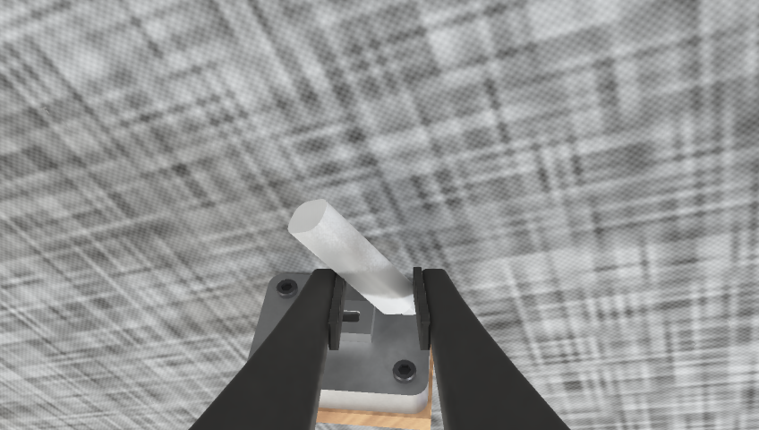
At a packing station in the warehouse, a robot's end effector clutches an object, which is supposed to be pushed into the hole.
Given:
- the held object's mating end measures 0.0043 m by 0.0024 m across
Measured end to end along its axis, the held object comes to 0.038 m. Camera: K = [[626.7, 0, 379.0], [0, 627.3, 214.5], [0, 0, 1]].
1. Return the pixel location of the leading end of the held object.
(410, 310)
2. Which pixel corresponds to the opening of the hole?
(349, 316)
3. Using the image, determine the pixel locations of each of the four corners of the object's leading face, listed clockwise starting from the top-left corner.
(405, 306), (419, 305), (416, 314), (402, 315)
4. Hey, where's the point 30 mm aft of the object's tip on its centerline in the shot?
(333, 239)
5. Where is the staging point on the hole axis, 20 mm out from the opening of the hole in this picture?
(341, 263)
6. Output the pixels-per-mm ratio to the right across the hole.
4.1
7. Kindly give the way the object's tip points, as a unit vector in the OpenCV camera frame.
[0.57, 0.58, 0.58]
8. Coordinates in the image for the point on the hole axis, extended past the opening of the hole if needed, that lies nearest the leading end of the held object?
(348, 307)
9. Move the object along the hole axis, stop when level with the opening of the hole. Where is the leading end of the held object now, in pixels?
(411, 319)
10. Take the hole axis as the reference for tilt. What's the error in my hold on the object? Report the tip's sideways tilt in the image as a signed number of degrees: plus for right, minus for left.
32°
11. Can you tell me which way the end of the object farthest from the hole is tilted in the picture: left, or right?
Left
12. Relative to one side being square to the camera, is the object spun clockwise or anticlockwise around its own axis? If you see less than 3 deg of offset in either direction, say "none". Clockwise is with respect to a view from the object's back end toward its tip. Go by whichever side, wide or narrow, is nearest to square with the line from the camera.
Anticlockwise
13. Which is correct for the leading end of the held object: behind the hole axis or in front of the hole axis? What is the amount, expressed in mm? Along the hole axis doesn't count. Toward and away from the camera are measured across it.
In front, 2 mm
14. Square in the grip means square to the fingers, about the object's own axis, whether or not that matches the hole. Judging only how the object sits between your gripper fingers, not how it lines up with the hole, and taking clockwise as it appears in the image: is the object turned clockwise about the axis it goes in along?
Yes
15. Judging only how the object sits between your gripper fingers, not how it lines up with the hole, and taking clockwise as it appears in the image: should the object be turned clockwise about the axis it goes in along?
No
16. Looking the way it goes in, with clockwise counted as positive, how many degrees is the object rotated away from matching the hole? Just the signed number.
+15
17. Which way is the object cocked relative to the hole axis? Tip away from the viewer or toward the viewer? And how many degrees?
Toward, 3 deg
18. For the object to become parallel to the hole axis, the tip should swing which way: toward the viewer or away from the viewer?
Away
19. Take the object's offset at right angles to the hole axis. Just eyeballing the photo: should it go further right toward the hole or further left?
It should go further left.
